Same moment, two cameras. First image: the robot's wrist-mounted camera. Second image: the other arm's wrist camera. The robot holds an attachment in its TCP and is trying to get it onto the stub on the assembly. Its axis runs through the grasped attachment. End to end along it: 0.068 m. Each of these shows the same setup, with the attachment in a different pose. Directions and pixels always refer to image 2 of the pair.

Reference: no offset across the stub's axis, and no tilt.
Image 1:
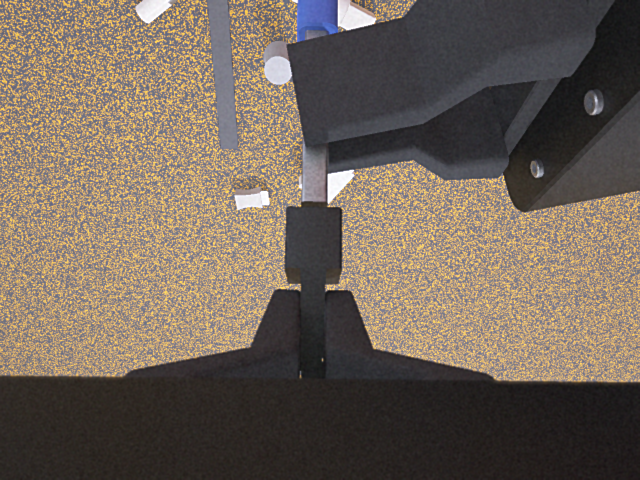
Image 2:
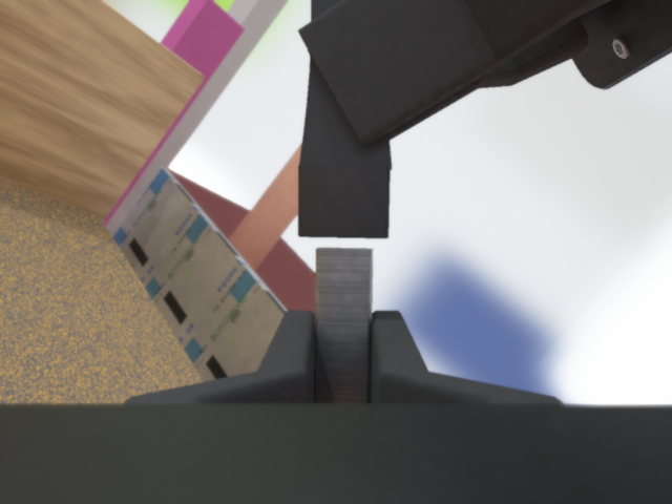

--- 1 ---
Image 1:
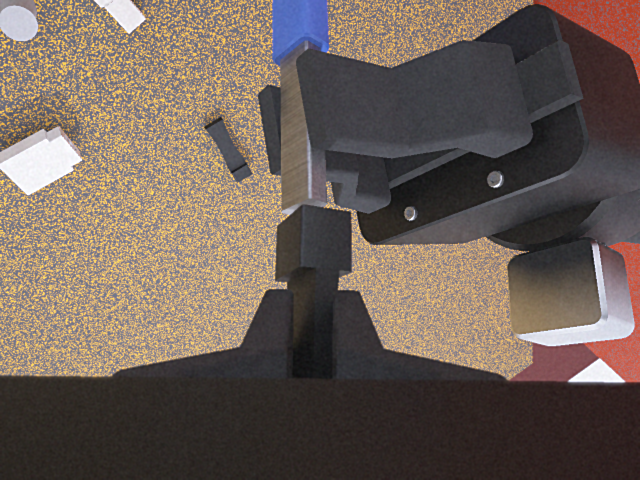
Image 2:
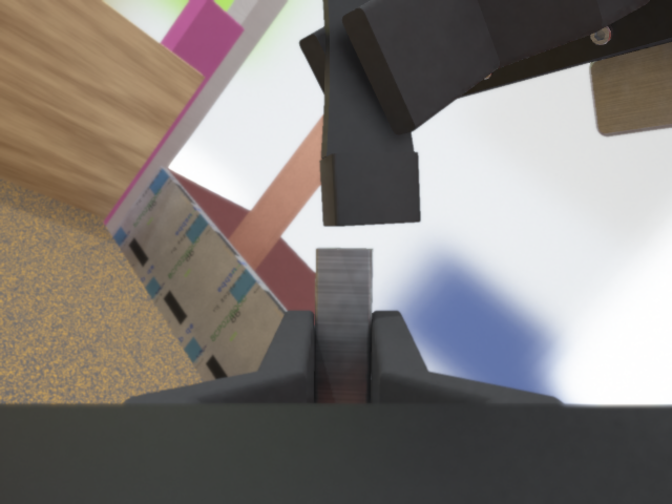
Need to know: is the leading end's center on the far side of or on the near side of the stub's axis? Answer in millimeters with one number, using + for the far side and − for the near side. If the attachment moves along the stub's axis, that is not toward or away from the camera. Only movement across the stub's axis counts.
1.5
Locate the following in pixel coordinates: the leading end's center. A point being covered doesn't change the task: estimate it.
(370, 224)
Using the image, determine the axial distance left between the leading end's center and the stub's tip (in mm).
4.8
